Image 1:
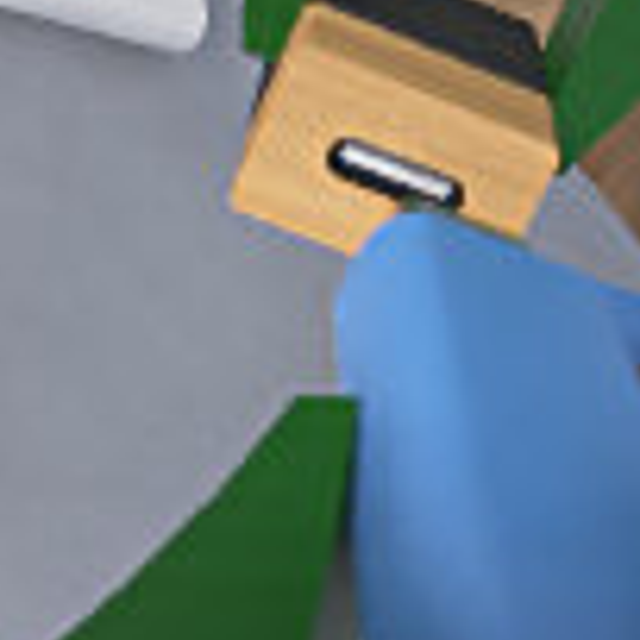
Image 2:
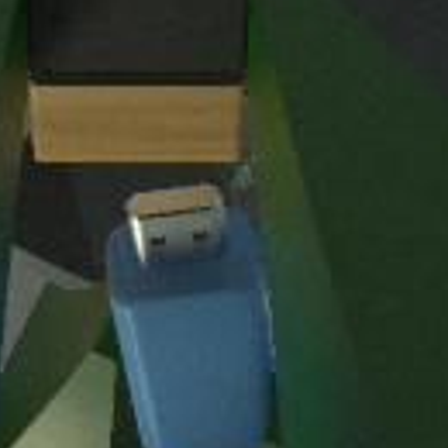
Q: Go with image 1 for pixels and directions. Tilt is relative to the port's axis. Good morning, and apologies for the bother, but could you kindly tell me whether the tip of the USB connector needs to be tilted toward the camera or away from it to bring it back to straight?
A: Away
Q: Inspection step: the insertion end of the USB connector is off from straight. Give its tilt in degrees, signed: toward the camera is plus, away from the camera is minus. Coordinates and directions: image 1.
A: 5°
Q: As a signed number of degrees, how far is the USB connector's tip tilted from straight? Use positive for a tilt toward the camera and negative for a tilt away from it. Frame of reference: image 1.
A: +5°
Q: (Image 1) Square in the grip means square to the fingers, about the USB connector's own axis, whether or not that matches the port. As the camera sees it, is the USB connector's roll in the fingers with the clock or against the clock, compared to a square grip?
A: with the clock
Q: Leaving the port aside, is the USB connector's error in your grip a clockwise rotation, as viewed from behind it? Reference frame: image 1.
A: Yes
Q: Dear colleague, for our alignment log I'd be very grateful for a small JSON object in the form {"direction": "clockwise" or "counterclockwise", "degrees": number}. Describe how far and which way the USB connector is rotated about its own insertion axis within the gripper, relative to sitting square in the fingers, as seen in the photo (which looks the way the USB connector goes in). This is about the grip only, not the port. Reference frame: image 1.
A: {"direction": "clockwise", "degrees": 27}
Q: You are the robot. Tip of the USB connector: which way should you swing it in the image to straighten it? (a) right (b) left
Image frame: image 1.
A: a
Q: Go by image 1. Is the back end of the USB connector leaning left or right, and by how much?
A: Right, 5°
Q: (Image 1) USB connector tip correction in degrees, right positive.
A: 5
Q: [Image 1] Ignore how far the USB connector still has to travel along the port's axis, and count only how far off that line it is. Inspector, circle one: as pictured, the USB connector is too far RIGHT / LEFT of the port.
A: Right
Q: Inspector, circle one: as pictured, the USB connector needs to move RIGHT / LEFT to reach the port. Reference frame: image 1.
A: Left
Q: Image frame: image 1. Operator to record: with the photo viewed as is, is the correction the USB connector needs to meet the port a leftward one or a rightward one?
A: Leftward
